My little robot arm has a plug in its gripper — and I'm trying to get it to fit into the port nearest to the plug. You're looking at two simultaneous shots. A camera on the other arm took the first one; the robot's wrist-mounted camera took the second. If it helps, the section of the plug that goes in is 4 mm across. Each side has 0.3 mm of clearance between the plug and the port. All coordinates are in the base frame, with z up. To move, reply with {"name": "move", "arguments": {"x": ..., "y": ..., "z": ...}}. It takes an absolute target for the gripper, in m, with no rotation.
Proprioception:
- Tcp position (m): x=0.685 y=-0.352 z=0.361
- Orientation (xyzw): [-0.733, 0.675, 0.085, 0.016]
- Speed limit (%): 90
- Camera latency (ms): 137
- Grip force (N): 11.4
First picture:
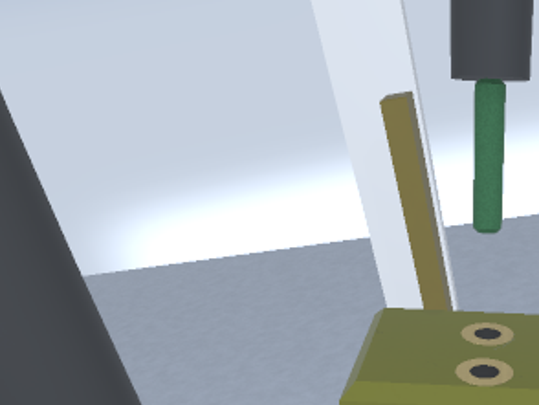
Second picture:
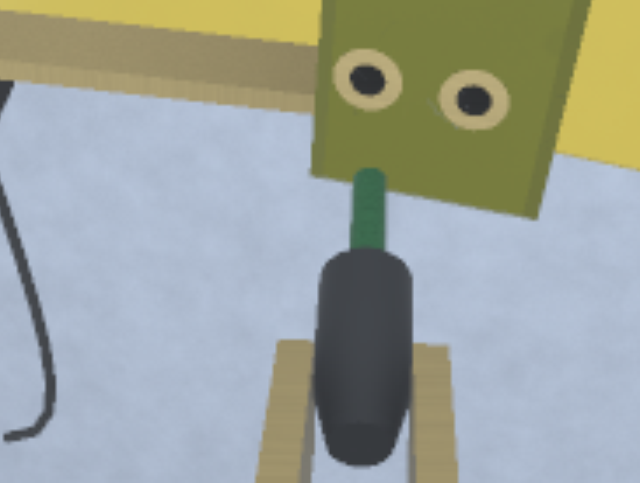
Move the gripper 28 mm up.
{"name": "move", "arguments": {"x": 0.685, "y": -0.352, "z": 0.389}}
